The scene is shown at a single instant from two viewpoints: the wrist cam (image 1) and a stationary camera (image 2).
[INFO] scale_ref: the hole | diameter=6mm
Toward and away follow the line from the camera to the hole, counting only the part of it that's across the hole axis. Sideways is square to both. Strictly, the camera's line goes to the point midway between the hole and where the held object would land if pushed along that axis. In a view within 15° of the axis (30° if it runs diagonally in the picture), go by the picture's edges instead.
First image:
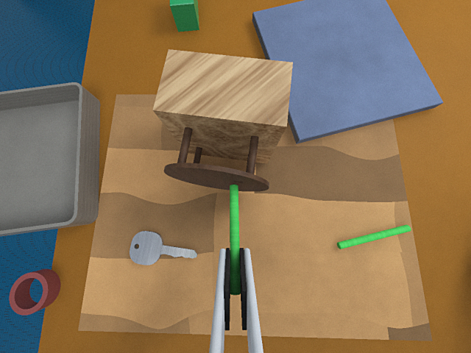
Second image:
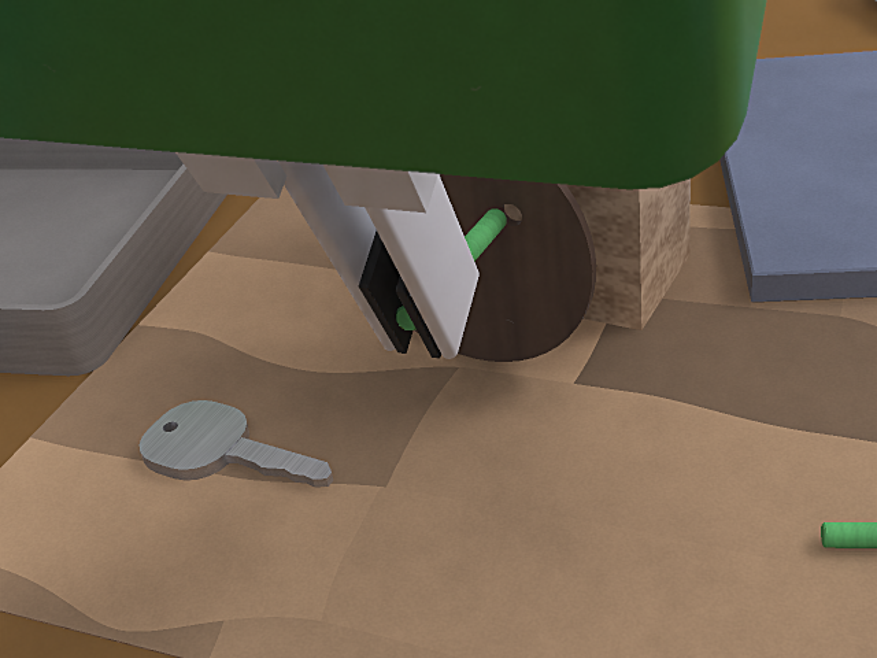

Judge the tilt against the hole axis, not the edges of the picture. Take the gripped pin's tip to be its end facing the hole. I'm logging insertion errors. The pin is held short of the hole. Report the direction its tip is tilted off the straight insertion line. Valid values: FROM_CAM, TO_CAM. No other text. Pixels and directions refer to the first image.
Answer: FROM_CAM
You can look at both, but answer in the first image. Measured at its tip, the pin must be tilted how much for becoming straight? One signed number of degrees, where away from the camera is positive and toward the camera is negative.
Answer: -11°
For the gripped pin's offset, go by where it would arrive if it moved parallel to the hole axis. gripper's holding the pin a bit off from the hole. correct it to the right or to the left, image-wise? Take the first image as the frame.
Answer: to the right
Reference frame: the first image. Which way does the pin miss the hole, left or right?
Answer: left
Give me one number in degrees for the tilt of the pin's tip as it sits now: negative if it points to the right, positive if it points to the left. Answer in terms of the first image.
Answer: +9°
